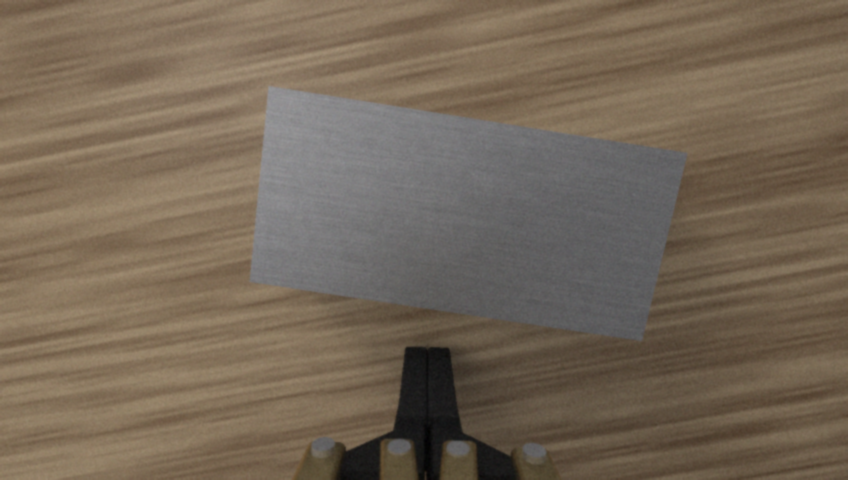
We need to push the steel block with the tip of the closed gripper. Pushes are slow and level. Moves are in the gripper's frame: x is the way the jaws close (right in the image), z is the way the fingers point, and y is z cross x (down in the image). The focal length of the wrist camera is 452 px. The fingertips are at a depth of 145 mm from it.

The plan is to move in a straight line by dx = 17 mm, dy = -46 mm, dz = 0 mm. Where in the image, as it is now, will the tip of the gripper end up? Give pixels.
(486, 237)

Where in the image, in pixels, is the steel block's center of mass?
(459, 213)

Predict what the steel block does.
It slides, and turns counterclockwise by about 15° (seen from above).
